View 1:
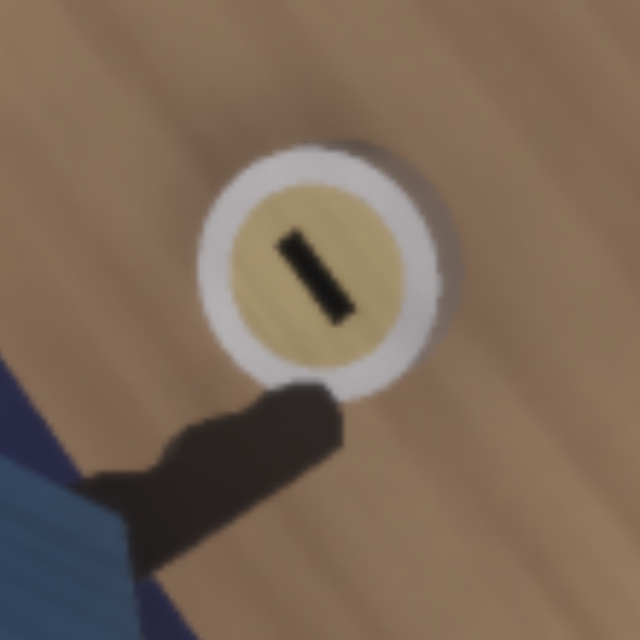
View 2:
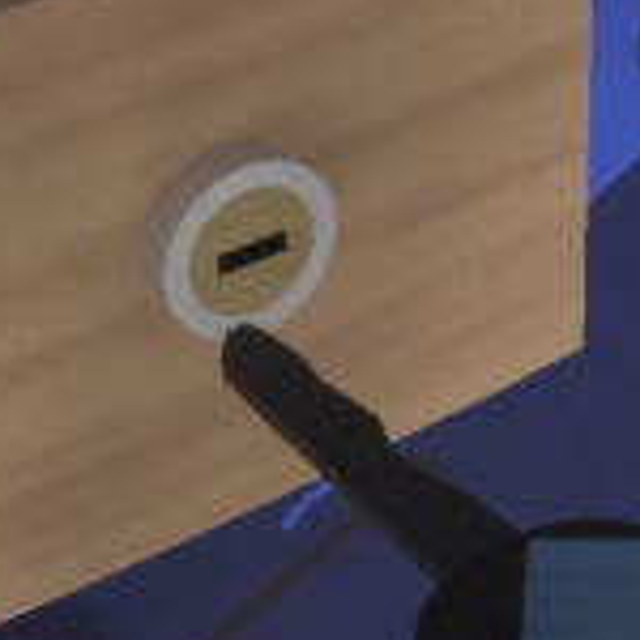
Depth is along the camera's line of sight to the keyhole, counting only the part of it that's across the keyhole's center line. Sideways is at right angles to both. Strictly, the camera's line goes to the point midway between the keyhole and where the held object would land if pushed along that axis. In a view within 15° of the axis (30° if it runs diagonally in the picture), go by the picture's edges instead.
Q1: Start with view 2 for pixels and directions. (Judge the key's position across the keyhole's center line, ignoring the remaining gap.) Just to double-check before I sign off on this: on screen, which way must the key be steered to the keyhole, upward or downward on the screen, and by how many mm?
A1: Upward, 5.9 mm
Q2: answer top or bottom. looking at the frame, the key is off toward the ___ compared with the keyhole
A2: bottom
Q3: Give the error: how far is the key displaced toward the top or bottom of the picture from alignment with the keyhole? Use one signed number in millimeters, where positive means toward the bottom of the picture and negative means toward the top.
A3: +5.9 mm
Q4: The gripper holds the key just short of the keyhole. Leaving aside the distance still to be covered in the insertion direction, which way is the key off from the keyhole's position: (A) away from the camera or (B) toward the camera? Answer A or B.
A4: B
